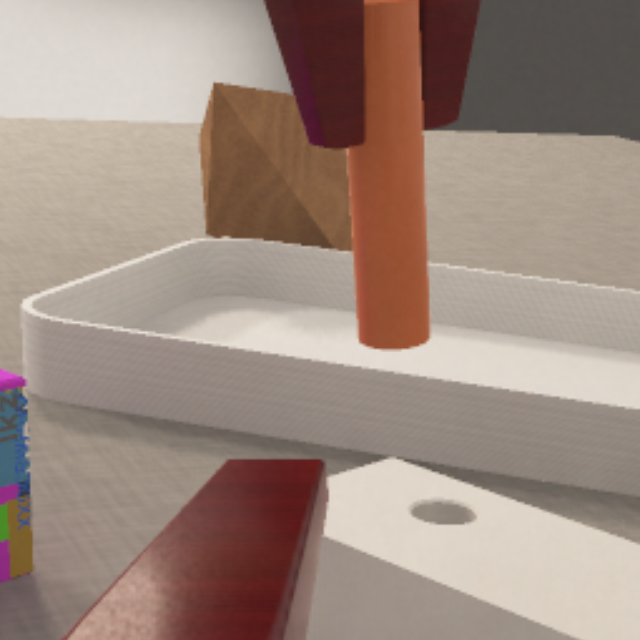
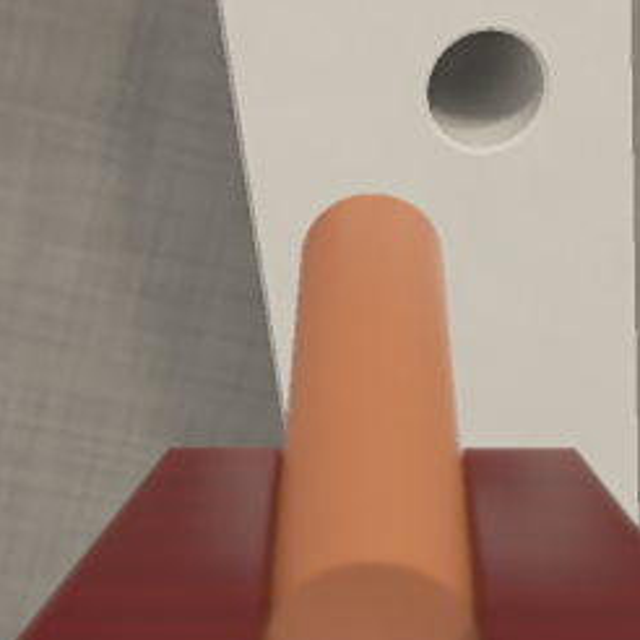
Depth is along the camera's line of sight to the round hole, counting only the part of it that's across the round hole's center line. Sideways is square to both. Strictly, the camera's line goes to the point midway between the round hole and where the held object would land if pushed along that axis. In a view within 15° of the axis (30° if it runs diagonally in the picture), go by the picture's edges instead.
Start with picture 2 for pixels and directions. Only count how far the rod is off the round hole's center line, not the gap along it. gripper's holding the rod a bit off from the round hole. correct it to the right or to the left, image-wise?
to the right
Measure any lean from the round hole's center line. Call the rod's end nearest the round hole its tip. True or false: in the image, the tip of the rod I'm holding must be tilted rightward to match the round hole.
False
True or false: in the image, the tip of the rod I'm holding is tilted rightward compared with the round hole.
True
